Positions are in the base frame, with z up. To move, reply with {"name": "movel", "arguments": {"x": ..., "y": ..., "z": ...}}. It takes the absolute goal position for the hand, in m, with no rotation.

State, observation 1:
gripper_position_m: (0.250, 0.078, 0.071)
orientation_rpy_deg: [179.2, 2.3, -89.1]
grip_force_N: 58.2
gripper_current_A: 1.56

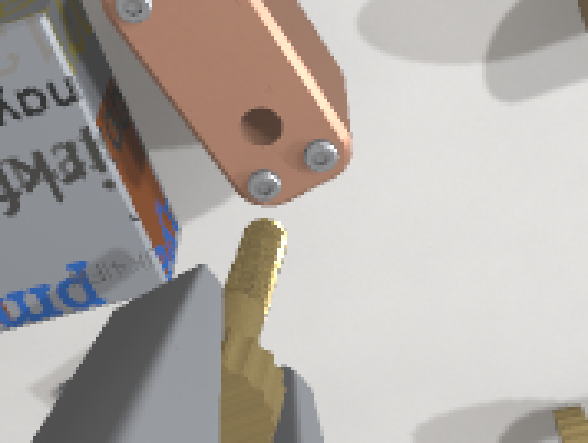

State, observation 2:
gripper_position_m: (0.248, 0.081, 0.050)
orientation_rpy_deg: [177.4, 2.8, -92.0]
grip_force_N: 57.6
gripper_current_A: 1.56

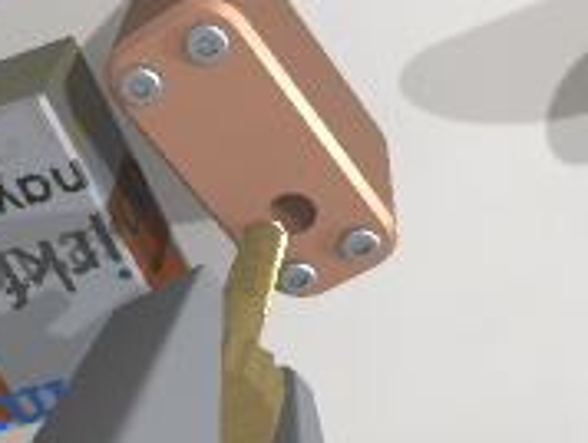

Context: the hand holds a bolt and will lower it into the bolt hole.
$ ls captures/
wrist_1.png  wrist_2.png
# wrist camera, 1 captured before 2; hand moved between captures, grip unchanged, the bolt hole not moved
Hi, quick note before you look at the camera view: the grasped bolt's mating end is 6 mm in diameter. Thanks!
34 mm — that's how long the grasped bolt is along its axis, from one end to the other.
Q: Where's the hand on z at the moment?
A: 0.050
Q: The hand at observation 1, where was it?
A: (0.250, 0.078, 0.071)
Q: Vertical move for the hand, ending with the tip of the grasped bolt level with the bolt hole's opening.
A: {"name": "movel", "arguments": {"x": 0.248, "y": 0.081, "z": 0.047}}
